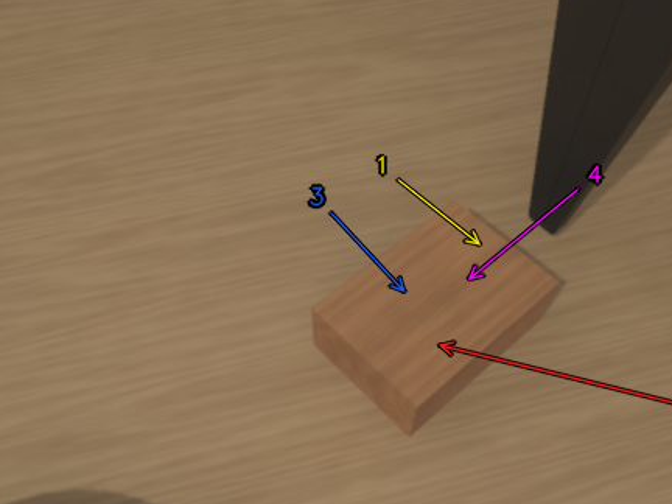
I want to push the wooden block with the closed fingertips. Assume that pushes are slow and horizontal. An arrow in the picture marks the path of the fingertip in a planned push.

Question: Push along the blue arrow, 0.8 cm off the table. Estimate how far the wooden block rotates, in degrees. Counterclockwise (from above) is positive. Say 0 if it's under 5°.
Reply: 0
